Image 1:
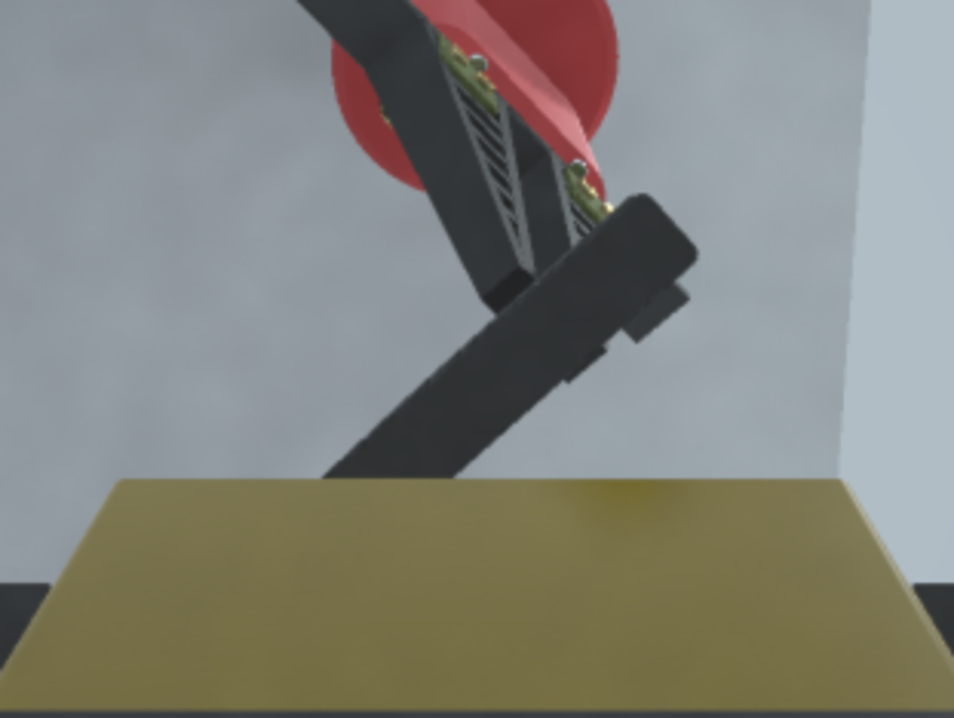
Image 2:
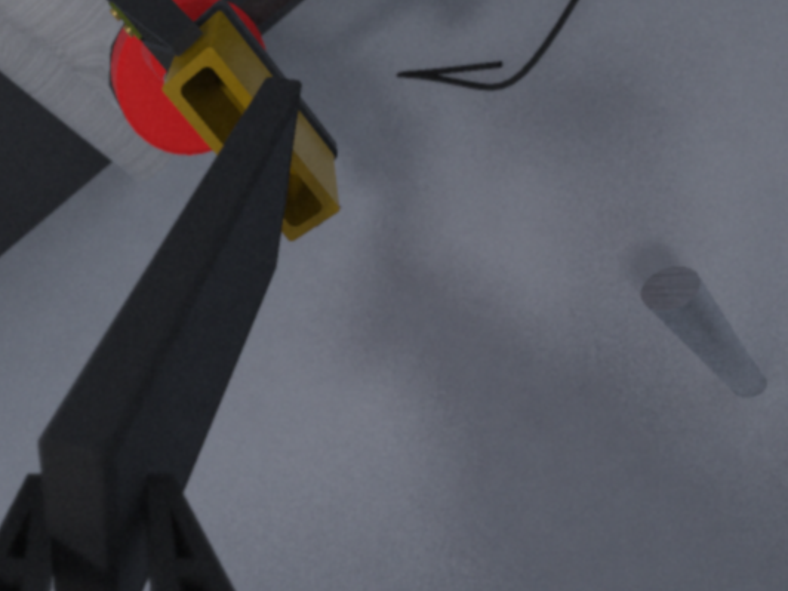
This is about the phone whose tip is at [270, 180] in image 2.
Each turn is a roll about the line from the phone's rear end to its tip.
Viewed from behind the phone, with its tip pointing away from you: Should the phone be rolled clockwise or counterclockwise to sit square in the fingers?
Clockwise
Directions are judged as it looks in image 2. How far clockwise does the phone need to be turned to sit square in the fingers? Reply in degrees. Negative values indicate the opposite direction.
1.5
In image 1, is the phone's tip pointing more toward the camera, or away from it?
Toward
